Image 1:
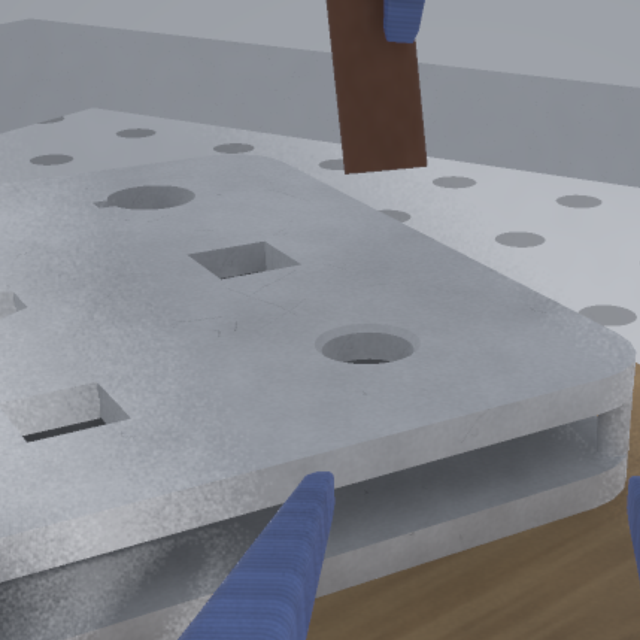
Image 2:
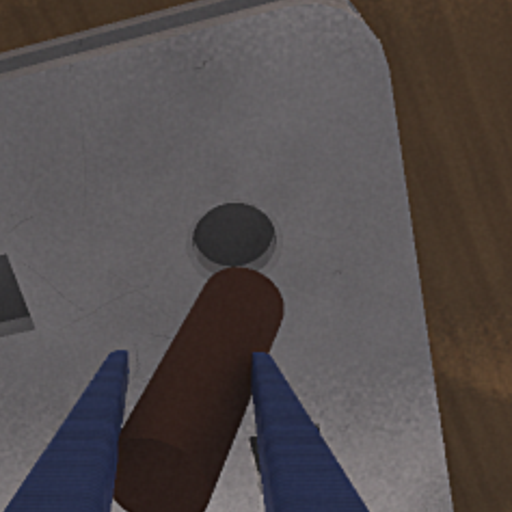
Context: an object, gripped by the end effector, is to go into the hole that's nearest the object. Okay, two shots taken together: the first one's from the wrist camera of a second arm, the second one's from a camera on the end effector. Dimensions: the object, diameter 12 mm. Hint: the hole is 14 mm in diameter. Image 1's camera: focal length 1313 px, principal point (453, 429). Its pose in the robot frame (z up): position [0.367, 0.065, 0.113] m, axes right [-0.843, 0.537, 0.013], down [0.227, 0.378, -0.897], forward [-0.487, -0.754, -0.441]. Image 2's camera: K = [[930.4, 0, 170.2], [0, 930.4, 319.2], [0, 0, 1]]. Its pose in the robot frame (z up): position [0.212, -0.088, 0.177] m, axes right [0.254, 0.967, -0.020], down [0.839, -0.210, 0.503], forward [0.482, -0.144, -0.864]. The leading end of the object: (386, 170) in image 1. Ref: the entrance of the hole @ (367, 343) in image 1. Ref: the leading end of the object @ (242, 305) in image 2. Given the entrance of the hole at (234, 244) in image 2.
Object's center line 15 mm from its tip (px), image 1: (375, 62)
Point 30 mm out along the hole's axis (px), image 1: (364, 146)
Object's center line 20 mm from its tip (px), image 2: (203, 384)
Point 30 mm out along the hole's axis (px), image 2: (243, 338)
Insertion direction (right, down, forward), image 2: [0.02, -0.50, 0.86]
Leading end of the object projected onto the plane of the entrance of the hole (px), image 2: (234, 226)
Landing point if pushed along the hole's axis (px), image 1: (387, 340)

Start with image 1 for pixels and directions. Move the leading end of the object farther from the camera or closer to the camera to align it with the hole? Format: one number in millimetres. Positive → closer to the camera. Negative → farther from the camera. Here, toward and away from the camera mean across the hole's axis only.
0.9

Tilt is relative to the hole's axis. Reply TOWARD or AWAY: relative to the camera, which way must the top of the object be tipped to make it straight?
TOWARD

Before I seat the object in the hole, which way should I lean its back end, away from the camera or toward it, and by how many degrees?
Toward the camera, by 15 degrees.

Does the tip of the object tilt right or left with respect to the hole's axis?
Right

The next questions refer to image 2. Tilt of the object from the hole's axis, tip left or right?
Right
